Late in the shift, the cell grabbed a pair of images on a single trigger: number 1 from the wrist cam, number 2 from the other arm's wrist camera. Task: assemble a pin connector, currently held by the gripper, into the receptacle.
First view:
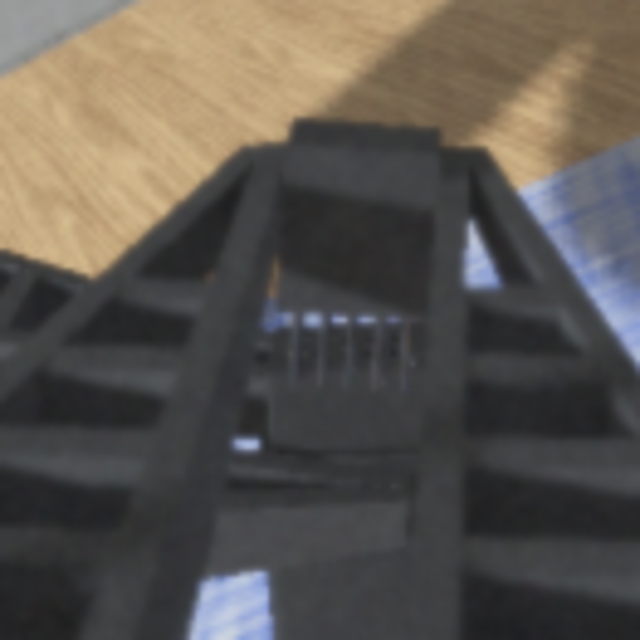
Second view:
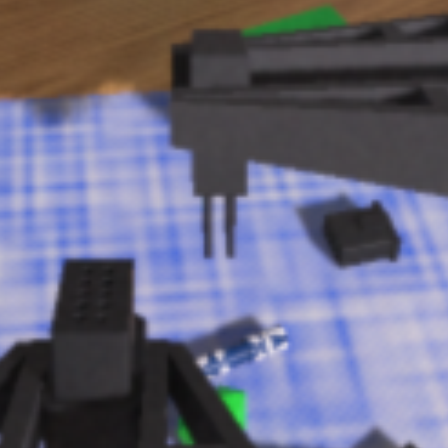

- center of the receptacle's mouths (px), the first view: (349, 346)
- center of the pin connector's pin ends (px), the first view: (350, 376)
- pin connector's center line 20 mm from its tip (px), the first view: (362, 174)
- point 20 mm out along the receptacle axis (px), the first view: (336, 164)
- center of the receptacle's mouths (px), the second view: (94, 293)
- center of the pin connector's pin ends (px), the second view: (218, 240)
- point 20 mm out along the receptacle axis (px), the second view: (90, 135)
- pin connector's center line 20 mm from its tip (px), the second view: (218, 72)
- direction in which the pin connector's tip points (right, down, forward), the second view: [0.01, 0.98, 0.19]
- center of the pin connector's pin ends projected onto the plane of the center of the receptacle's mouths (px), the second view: (217, 285)
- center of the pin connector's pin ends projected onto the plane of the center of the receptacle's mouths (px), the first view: (354, 434)
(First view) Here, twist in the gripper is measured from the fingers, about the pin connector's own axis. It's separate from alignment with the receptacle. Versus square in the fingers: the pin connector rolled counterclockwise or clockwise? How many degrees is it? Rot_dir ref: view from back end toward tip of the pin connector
0 degrees
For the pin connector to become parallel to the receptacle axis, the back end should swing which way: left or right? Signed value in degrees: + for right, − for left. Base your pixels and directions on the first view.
-7
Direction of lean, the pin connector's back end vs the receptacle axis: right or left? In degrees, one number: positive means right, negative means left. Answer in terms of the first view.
7
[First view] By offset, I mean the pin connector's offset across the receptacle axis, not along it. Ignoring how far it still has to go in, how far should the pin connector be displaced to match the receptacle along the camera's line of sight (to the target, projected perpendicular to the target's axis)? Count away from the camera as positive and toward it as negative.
+14.5 mm
